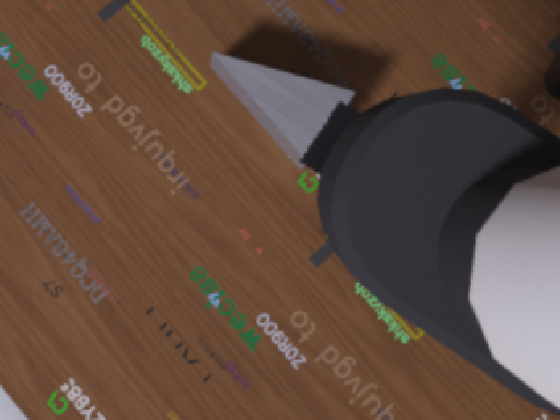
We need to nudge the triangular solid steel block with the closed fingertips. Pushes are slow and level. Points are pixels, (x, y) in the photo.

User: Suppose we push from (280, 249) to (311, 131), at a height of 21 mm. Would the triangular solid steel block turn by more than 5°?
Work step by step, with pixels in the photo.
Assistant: In the photo, it goes mostly up.
The center of mass is at (287, 107).
The push's line passes right of the center of mass.
Pushing up, right of the center of mass, turns it counterclockwise.
Answer: Yes
